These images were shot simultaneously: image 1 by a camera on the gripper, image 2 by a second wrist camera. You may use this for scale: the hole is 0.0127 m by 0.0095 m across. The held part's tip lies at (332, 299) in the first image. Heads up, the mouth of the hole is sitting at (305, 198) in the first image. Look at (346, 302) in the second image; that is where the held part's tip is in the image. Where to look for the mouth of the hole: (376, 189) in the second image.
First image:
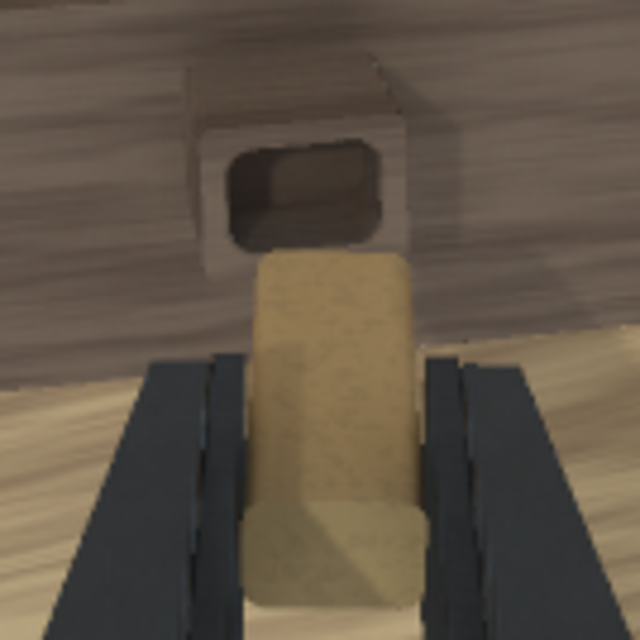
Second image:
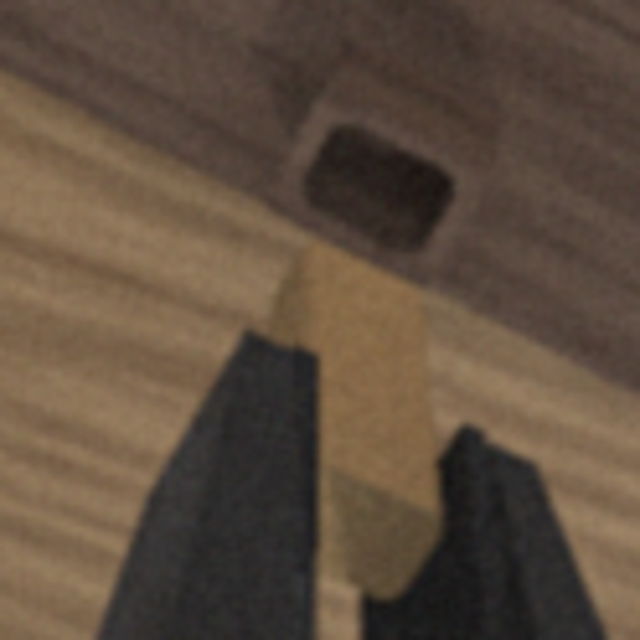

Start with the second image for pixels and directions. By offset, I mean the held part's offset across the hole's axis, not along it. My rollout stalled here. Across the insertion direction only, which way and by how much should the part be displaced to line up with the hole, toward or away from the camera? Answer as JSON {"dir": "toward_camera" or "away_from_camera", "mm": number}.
{"dir": "toward_camera", "mm": 1.4}
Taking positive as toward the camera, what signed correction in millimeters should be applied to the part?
+1.4 mm
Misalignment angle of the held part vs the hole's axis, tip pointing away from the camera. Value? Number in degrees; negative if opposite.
0.0
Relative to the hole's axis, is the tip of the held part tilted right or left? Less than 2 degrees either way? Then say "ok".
left
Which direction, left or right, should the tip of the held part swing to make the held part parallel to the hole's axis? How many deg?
right, 9.4 degrees
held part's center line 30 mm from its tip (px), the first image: (333, 535)
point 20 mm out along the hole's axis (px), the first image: (346, 310)
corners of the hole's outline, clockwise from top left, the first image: (225, 153), (380, 139), (382, 242), (231, 257)
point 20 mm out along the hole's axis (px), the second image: (343, 281)
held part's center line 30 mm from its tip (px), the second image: (349, 512)
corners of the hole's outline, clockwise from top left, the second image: (336, 114), (462, 179), (415, 263), (292, 199)
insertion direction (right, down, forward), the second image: [0.16, -0.38, 0.91]
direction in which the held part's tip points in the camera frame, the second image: [0.00, -0.43, 0.90]
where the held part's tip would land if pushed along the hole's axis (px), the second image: (380, 206)
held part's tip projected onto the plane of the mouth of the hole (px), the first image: (292, 185)
